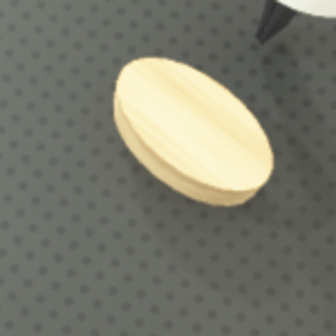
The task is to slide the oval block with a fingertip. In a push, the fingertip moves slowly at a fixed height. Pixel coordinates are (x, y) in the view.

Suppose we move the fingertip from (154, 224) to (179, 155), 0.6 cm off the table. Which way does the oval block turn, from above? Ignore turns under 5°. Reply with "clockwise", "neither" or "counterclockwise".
neither
